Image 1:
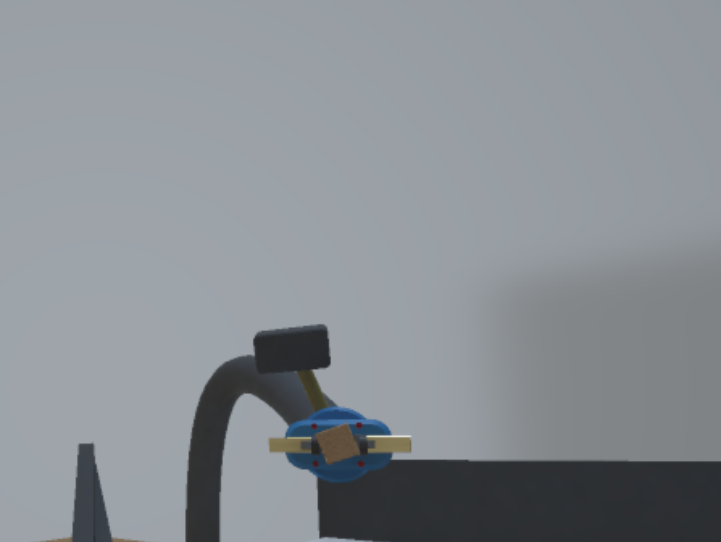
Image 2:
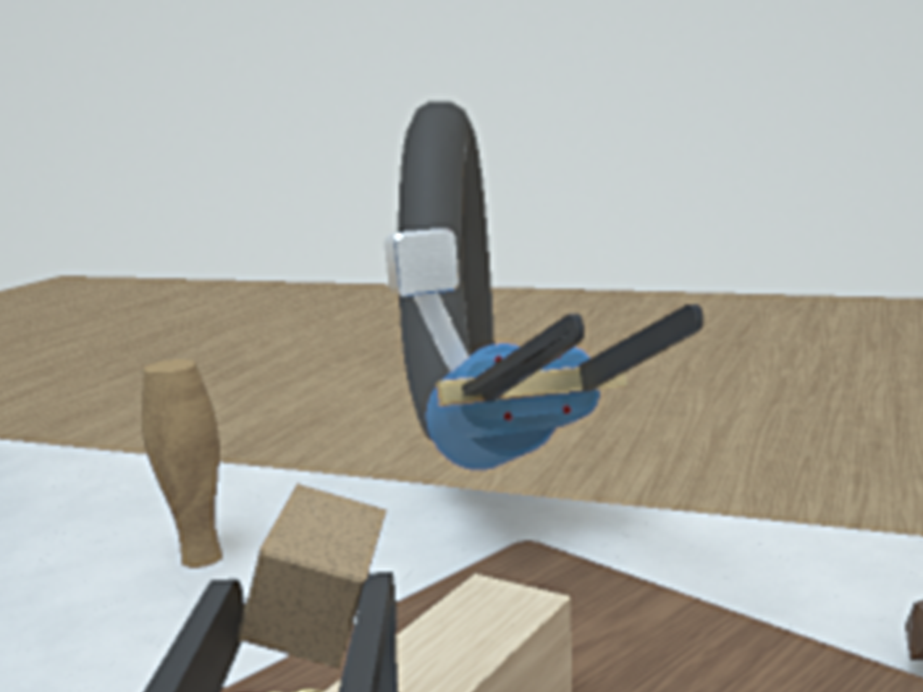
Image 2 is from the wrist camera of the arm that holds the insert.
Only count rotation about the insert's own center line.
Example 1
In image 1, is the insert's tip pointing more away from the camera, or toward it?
toward
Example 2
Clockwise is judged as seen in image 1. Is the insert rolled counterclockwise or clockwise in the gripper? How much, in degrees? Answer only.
20° counterclockwise
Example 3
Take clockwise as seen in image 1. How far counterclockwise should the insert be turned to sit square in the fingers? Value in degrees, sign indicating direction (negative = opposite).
-20
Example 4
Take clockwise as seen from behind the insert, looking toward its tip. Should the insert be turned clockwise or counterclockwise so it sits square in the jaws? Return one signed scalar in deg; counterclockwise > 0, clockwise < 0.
20
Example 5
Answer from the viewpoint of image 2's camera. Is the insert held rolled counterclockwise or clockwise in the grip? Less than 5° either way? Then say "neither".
clockwise
